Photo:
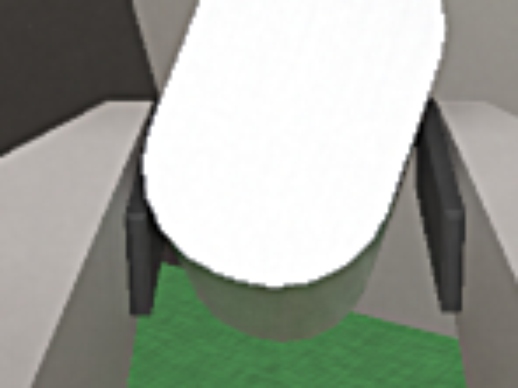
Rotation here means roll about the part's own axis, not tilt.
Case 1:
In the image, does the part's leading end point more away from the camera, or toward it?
away
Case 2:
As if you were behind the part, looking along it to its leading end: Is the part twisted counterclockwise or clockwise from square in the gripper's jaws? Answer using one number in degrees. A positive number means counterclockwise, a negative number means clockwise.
-20
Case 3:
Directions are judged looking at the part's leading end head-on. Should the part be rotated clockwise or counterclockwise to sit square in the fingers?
clockwise
